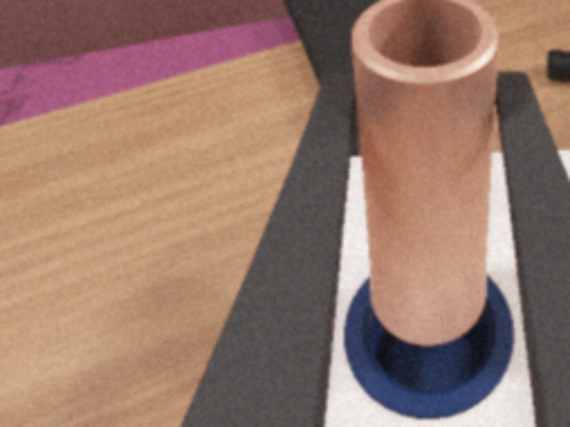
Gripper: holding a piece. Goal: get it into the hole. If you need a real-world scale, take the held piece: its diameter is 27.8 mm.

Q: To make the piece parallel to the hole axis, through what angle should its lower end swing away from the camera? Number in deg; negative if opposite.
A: 0

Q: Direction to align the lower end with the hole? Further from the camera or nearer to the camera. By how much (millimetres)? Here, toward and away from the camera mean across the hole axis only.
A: 0 mm
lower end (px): [428, 288]
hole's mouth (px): [428, 325]
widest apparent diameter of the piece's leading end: 114 px
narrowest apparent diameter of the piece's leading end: 105 px
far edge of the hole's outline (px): [428, 272]
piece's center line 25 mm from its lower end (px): [427, 219]
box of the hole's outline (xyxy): [369, 272, 488, 386]
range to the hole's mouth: 21.0 cm
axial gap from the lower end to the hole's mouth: 15 mm
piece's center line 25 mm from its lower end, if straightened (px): [427, 219]
